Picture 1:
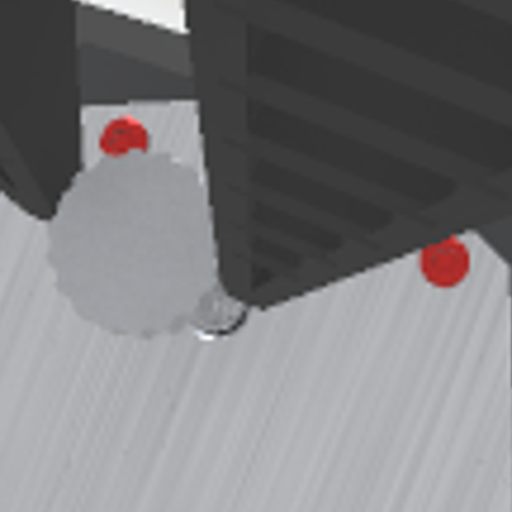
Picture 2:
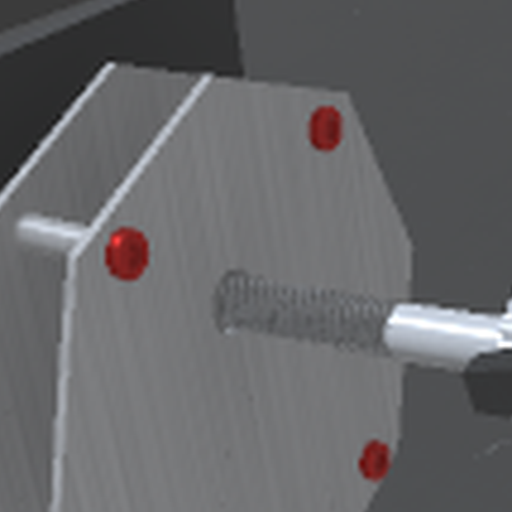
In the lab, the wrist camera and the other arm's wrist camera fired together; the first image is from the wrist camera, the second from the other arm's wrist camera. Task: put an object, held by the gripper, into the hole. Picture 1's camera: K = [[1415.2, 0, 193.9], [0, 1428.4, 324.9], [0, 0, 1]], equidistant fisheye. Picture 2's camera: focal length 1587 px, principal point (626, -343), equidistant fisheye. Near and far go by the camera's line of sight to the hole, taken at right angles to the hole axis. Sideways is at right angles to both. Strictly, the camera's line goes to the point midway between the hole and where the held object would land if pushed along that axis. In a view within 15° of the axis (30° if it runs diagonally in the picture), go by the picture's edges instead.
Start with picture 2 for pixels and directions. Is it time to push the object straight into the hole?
Yes. It's lined up and straight, so slide it straight in.
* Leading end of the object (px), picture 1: (217, 303)
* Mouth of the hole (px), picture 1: (216, 304)
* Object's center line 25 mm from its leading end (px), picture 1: (183, 277)
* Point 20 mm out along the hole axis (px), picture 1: (189, 283)
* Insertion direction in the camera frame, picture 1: [0.18, 0.11, 0.98]
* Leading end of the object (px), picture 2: (234, 300)
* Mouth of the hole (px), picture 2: (233, 301)
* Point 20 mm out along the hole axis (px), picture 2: (353, 324)
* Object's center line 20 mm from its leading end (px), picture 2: (355, 323)
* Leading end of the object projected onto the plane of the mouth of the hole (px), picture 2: (233, 300)
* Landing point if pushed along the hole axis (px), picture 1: (217, 303)
